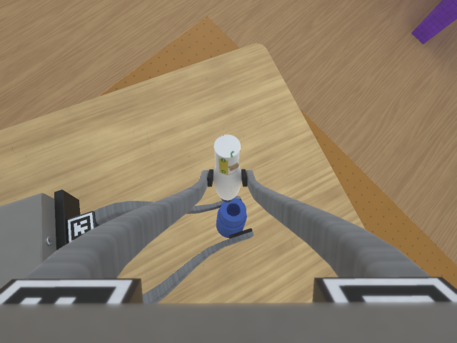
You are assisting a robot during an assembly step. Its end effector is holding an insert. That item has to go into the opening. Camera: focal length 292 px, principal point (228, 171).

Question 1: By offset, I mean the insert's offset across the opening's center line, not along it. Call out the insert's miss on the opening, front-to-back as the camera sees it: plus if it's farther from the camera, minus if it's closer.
-2.2 mm
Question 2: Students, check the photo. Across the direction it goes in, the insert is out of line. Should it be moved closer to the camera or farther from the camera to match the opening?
Farther
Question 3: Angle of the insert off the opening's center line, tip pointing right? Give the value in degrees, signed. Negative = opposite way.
3.3
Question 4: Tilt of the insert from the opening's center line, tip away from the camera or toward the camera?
Away
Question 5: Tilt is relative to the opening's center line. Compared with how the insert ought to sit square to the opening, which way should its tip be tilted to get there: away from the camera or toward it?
Toward it
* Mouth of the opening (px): (233, 209)
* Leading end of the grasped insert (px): (227, 196)
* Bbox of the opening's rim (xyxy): [226, 203, 240, 216]
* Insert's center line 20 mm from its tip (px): (227, 180)
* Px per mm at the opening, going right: 1.8
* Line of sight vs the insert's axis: 20.2°
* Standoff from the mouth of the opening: 18.8 mm
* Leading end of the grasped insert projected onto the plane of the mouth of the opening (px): (224, 211)
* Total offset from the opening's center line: 5.0 mm
